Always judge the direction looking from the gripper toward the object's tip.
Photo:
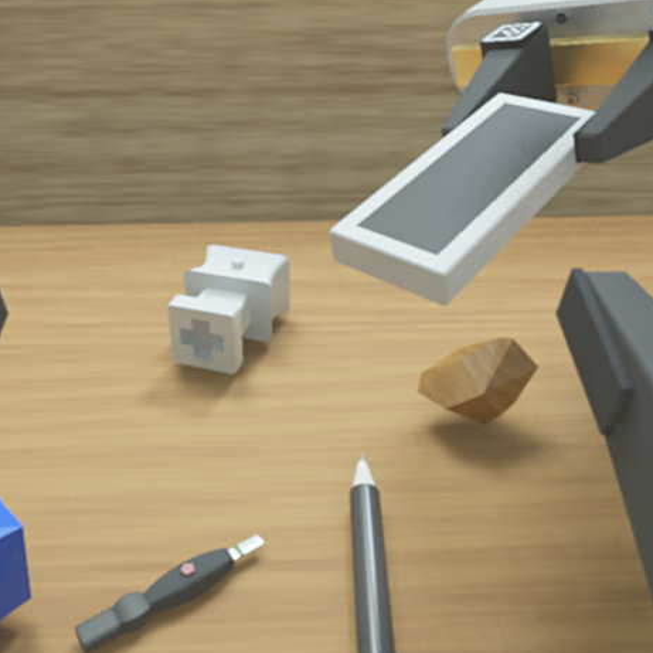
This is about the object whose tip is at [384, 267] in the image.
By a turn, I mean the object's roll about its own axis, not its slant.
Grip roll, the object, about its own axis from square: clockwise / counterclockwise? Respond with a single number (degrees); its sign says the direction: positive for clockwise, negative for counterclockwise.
-11
